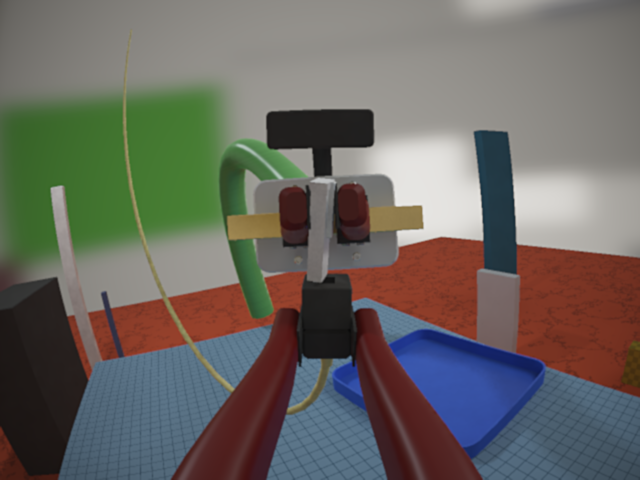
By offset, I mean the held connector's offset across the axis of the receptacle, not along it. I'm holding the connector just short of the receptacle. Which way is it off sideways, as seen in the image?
Left.

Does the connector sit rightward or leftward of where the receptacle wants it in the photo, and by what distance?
Leftward, 3 mm

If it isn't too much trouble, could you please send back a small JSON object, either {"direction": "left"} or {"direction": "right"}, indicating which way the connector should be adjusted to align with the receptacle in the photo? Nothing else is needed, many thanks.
{"direction": "right"}

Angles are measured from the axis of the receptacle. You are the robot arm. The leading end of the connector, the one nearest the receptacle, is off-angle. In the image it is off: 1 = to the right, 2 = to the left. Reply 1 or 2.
2

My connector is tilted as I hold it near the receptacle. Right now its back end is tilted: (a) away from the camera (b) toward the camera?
b

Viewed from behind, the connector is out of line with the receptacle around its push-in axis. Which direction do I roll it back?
Counterclockwise

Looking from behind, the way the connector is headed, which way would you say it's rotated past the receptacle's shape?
Clockwise.

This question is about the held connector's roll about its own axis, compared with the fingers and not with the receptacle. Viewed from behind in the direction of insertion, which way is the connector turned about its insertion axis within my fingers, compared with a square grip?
Clockwise

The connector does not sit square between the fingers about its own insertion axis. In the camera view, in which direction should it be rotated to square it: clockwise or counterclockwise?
Counterclockwise

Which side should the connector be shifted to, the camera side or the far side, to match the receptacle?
The far side, 2 mm.

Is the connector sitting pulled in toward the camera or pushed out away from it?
Pulled in toward the camera, 2 mm.

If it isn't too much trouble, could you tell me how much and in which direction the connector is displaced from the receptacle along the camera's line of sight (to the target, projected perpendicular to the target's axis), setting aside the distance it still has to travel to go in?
2 mm toward the camera
